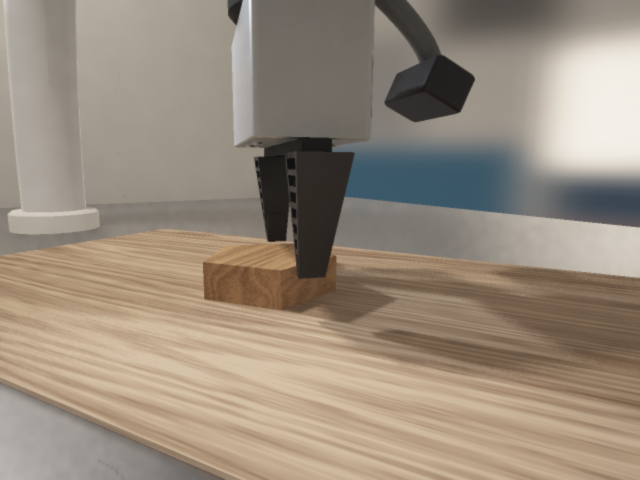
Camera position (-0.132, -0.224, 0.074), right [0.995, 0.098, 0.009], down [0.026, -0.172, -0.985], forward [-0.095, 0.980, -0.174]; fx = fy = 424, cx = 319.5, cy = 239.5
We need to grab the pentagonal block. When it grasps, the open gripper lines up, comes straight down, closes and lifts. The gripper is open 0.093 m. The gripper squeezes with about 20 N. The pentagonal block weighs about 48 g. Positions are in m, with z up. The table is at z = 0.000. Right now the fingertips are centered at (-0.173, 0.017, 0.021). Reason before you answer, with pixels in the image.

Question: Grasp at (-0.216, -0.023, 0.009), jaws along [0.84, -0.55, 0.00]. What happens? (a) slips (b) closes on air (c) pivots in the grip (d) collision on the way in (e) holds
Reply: Open fingertips: (145, 277) and (256, 313)
Their height above the table: 0.009 m
Way in: clear.
Between the pads: nothing. They close 0.007 m to the side of it.
Answer: b
